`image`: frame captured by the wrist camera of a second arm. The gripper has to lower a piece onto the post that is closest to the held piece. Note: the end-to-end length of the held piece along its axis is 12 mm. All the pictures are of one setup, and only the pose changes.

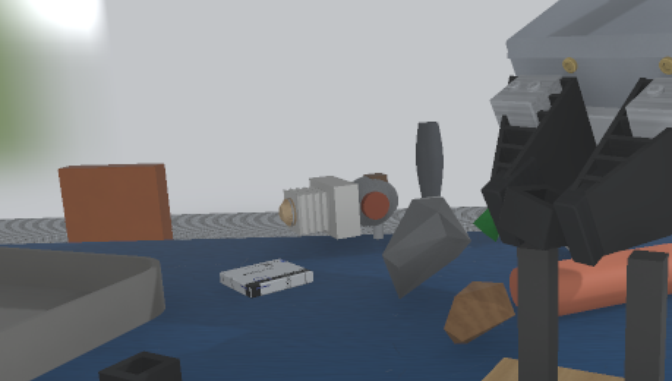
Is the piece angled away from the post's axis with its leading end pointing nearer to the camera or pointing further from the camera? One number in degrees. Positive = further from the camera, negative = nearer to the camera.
5.2

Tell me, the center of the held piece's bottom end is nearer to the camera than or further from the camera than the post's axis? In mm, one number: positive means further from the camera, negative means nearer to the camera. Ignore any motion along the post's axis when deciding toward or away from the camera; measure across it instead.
0.2

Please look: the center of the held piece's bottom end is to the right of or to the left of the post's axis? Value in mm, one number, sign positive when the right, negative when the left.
0.3

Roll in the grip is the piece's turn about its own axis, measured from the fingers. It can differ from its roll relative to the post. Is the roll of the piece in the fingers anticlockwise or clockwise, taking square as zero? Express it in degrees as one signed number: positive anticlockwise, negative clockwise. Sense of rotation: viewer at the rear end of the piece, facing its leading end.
0.5
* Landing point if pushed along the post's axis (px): x=538, y=244

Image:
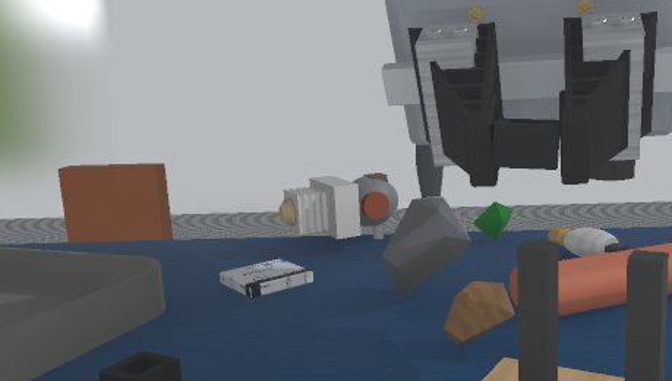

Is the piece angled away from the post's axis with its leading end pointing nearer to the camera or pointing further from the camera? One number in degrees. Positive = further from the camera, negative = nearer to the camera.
0.5

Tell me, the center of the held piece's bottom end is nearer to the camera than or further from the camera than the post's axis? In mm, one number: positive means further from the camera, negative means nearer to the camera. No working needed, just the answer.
1.7

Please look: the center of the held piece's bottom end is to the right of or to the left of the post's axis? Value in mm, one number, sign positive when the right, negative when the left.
-3.0

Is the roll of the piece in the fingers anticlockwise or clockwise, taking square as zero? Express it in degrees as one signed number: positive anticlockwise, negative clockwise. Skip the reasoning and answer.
0.0
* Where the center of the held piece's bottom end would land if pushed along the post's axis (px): x=527, y=243

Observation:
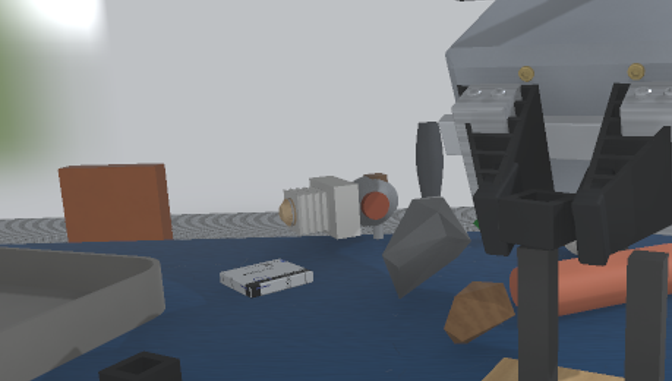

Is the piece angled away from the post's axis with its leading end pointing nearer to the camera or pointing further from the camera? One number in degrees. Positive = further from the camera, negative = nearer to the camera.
0.0

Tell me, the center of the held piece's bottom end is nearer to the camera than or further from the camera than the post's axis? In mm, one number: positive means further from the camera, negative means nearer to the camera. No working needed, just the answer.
-5.3

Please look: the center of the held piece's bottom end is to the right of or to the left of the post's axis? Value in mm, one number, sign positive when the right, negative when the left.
1.2

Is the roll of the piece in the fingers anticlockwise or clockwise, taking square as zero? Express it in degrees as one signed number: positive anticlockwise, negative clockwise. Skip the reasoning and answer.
-13.2
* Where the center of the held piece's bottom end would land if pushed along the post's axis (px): x=542, y=250

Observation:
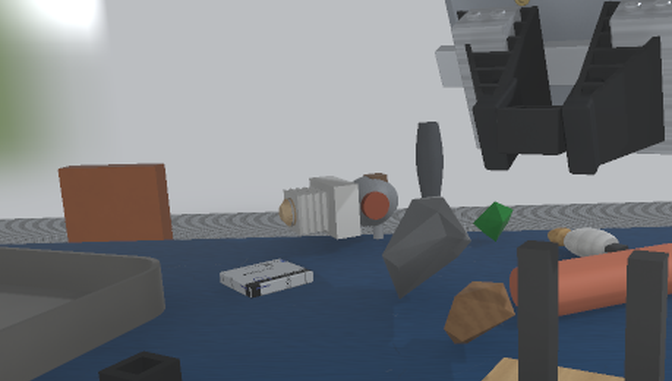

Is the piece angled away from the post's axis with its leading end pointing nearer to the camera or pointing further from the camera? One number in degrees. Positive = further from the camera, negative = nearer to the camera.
0.0

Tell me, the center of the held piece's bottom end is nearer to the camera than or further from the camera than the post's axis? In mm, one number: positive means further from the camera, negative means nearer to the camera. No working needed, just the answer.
0.0

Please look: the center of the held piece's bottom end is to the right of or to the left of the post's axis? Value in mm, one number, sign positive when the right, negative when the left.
0.0

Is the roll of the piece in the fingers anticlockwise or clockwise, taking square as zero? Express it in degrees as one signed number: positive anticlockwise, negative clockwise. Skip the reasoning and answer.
0.0
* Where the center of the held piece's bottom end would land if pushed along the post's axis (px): x=537, y=245

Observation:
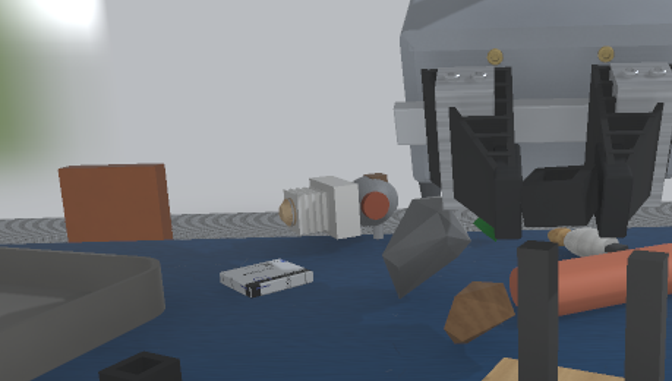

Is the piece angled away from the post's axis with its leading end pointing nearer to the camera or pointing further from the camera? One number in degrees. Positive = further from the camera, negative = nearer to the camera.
6.0

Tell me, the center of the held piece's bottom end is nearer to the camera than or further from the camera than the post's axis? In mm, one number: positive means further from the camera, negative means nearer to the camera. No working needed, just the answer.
-2.8

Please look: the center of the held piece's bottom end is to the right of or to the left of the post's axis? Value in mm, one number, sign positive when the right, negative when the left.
6.9

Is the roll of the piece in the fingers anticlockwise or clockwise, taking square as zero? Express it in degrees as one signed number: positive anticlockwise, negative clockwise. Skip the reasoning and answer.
-20.5
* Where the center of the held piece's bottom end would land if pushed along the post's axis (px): x=563, y=248
